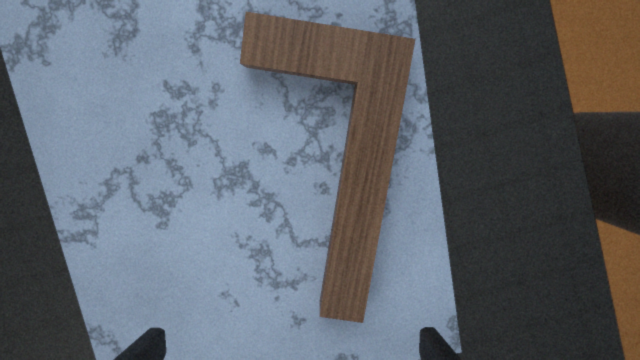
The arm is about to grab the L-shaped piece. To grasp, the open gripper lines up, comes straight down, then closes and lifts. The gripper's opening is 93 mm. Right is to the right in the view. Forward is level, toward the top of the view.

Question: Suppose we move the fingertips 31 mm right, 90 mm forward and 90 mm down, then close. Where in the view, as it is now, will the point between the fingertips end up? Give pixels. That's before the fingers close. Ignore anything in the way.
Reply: (357, 100)

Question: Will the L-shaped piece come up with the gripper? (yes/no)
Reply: yes
